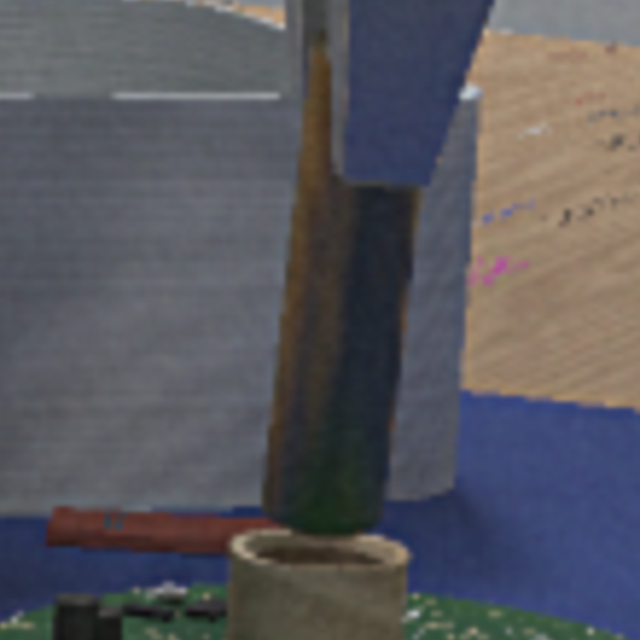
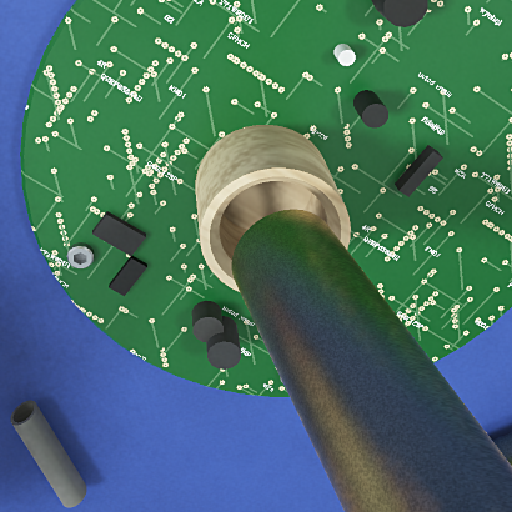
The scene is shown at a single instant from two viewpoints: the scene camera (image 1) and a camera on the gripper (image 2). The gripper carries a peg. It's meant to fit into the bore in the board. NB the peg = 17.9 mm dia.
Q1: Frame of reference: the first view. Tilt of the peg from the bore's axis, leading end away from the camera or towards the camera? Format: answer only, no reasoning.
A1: away
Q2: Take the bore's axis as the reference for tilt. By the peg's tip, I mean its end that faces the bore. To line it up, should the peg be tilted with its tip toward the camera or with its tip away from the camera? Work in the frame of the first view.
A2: Tilt it 11° with its tip toward the camera.
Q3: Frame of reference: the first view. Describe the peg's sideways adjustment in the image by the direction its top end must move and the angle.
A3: Left, 3°
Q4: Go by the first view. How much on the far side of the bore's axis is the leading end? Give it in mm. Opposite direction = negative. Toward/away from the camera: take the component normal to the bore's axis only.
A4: -0.4
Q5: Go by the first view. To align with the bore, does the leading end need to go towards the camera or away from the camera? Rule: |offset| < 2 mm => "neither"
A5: neither
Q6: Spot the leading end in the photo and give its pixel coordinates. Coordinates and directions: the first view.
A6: [321, 515]
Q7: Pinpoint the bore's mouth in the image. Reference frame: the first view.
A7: [319, 549]
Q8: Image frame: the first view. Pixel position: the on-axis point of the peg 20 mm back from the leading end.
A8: [336, 387]
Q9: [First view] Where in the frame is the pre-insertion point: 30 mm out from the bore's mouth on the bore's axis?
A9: [333, 345]
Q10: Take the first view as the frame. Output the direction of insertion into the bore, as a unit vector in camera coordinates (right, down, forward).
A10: [-0.07, 0.99, 0.13]
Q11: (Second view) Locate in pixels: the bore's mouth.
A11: [275, 235]
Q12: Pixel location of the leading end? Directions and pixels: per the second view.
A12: [282, 254]
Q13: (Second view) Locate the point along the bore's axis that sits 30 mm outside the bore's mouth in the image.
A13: [310, 366]
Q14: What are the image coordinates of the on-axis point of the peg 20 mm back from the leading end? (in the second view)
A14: [333, 338]
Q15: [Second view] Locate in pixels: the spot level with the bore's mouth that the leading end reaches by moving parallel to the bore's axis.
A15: [277, 236]
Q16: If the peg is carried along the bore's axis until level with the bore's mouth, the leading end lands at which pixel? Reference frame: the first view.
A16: [319, 550]
